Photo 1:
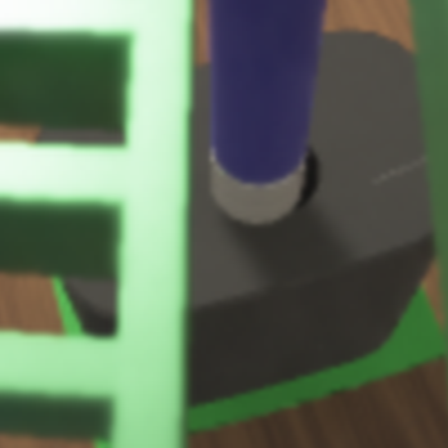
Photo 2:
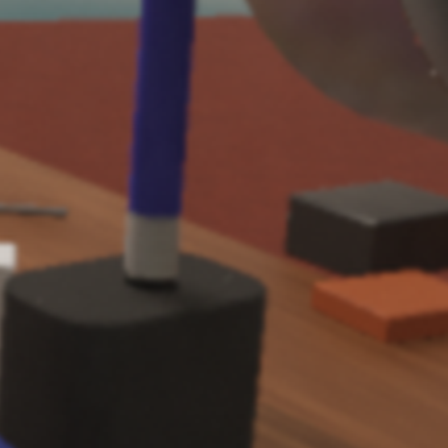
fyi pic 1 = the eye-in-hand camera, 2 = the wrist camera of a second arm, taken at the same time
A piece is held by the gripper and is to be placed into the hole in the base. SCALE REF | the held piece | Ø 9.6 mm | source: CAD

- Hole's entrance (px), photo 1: x=274, y=172
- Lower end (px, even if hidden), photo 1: x=256, y=187
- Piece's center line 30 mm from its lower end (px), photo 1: x=264, y=54
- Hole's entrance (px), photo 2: x=152, y=282
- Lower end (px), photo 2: x=150, y=275
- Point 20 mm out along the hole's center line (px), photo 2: x=161, y=174
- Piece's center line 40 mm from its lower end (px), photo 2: x=165, y=52
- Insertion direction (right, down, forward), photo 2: [-0.06, 0.99, 0.13]
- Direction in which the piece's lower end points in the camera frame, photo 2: [-0.05, 0.99, 0.11]
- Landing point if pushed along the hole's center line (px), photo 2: x=148, y=288
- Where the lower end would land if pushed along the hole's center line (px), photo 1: x=255, y=195

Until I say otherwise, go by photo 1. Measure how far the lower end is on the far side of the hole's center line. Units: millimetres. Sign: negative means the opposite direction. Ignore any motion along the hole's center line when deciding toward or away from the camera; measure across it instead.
-3.0

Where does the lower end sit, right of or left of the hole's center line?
Left

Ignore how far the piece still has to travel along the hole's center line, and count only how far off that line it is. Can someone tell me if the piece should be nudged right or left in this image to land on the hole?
It should be nudged right.
